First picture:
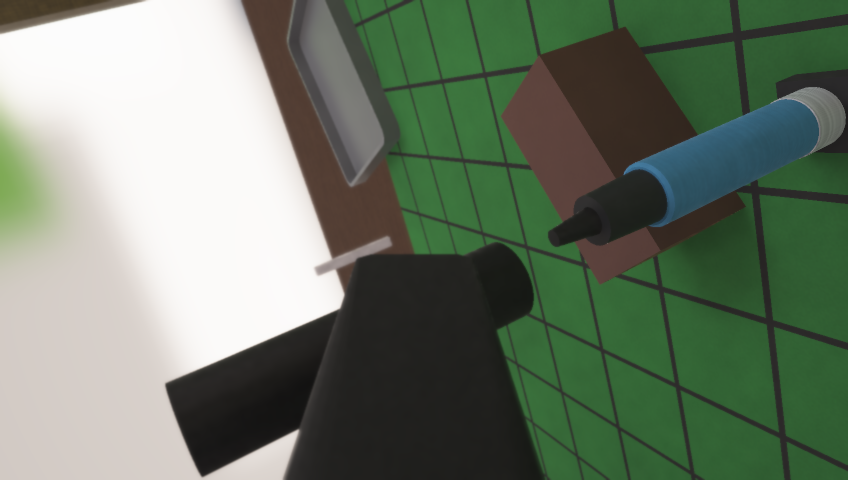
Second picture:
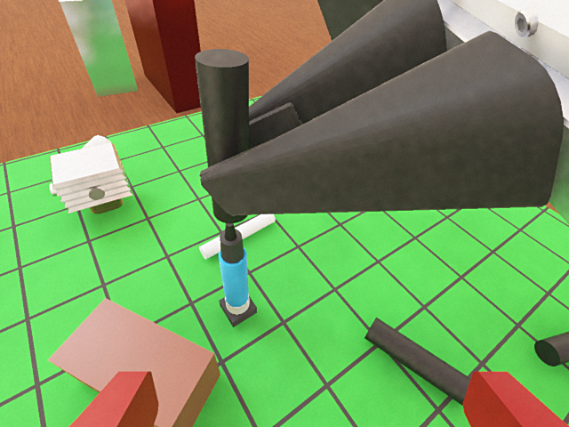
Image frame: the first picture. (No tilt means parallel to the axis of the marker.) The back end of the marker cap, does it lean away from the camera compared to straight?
No

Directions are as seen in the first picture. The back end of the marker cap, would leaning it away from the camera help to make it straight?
Yes

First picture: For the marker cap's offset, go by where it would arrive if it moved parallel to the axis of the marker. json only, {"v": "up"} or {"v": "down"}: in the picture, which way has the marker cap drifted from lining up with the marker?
{"v": "down"}

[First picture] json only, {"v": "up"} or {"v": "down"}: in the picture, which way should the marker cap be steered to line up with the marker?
{"v": "up"}

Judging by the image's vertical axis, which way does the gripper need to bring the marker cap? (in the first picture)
Up

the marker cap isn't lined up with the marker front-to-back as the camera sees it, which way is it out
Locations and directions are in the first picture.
back, away from the camera

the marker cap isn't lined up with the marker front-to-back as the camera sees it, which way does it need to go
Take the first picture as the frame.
forward, toward the camera

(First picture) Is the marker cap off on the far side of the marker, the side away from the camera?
Yes
